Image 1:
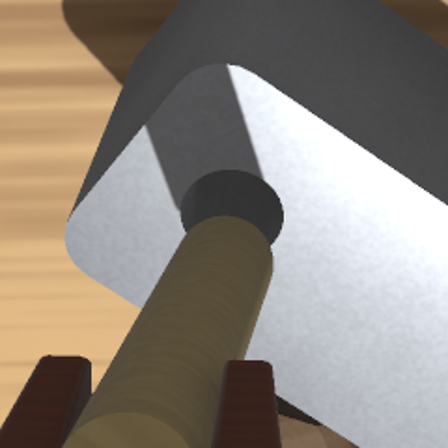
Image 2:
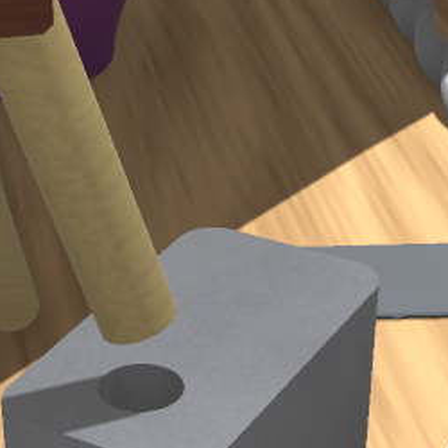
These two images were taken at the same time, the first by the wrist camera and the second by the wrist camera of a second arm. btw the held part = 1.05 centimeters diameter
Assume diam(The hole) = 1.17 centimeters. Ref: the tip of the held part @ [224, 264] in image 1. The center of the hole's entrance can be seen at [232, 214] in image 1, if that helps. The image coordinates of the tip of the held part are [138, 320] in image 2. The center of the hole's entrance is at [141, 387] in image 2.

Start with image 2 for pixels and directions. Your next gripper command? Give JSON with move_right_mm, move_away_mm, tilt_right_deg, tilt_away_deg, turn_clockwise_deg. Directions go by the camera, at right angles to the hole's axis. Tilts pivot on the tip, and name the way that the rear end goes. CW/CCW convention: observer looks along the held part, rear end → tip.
{"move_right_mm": 0.1, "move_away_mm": -0.5, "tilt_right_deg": 18, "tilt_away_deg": 1, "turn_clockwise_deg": 0}
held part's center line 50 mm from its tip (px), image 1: [152, 425]
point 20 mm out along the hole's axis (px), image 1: [207, 315]
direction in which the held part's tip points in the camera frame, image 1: [-0.05, -0.07, 1.00]
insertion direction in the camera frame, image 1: [-0.02, -0.37, 0.93]
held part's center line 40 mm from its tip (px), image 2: [29, 50]
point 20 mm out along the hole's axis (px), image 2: [138, 257]
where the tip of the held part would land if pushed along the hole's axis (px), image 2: [140, 385]
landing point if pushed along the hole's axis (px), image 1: [236, 214]
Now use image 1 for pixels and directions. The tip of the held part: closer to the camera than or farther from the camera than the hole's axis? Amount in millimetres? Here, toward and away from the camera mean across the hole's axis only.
closer, 0.2 mm
